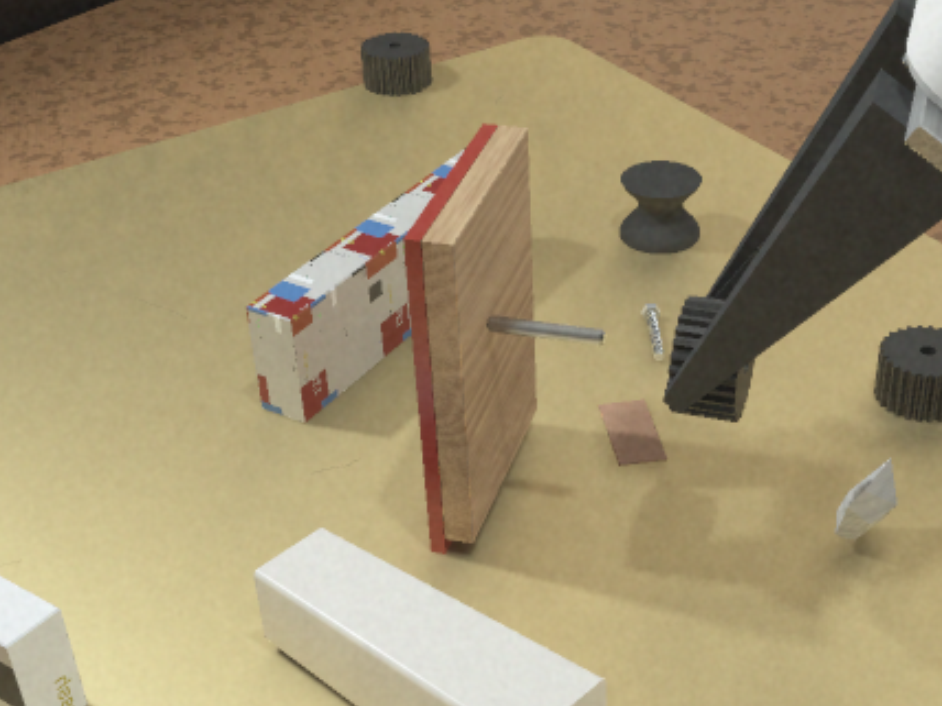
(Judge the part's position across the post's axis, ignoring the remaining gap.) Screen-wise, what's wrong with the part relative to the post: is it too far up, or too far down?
It's too far down on the screen.
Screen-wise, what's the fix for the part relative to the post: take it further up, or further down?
Take it further up on the screen.
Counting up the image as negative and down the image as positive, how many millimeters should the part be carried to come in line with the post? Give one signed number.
-2 mm
